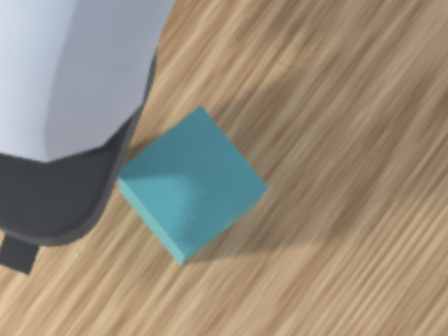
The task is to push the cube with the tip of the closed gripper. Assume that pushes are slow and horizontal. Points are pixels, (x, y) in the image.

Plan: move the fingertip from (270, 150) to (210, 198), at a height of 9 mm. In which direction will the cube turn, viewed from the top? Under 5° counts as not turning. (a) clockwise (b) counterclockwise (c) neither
a

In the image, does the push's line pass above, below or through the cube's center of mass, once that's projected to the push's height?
Below it

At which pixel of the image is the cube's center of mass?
(190, 189)

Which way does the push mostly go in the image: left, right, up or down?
left
